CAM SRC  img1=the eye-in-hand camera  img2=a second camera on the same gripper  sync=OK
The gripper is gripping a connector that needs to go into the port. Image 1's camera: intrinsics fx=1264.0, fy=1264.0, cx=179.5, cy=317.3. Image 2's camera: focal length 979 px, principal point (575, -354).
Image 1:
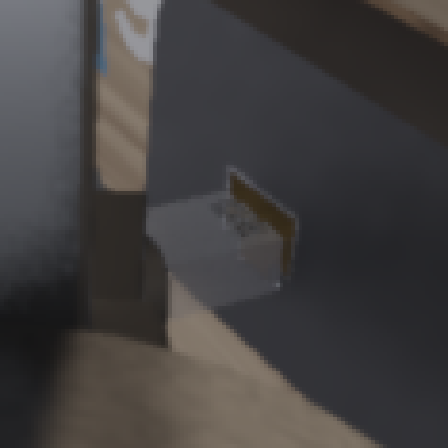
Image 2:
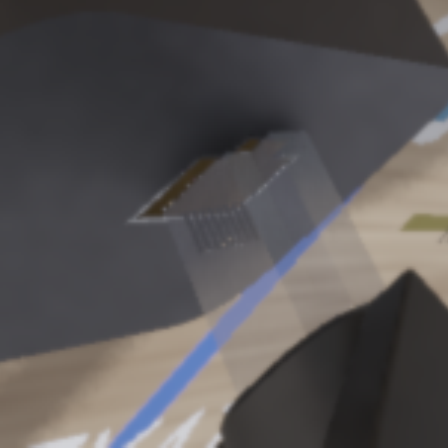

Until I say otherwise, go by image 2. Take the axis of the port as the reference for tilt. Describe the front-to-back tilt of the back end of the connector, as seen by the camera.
Leaning away from the camera
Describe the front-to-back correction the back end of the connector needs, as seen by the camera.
Leaning toward the camera
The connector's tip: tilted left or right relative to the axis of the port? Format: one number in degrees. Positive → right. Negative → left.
-2
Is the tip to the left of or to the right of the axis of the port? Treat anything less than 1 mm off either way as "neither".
right
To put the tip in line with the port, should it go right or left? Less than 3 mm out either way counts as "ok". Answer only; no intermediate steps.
ok
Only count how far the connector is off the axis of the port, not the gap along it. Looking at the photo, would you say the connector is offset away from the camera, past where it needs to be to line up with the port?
No
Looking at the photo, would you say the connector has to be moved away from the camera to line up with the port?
Yes
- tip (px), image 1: (253, 239)
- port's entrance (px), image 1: (259, 222)
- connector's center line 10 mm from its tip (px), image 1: (175, 259)
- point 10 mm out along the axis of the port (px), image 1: (183, 243)
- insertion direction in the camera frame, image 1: [0.83, -0.26, 0.48]
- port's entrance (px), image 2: (218, 186)
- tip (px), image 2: (239, 174)
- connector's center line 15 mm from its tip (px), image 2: (321, 351)
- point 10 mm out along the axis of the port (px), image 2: (264, 302)
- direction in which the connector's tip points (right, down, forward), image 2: [-0.59, -0.62, 0.52]
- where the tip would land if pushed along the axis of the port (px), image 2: (237, 169)
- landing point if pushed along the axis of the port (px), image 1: (256, 238)
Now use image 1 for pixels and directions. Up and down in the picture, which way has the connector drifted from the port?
Down
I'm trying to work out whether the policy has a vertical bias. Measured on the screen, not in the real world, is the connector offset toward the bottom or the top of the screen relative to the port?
Bottom
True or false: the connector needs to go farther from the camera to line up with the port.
False
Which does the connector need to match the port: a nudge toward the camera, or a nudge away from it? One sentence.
It needs a nudge toward the camera.
